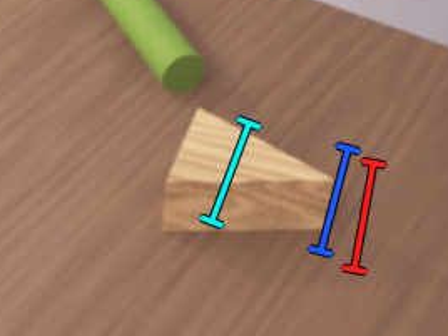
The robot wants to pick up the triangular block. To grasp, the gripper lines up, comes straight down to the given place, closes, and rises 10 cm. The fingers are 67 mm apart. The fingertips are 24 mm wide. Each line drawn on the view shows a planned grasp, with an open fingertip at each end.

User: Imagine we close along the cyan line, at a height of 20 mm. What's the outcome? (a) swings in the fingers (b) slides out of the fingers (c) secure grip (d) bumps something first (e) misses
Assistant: c
